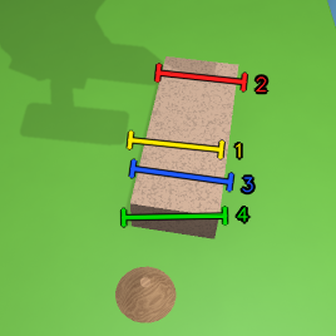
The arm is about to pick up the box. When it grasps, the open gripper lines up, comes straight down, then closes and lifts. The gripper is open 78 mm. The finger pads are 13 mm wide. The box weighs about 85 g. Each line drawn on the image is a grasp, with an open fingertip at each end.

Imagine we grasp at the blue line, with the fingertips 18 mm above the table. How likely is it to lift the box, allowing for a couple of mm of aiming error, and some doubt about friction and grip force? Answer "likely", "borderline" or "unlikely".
likely
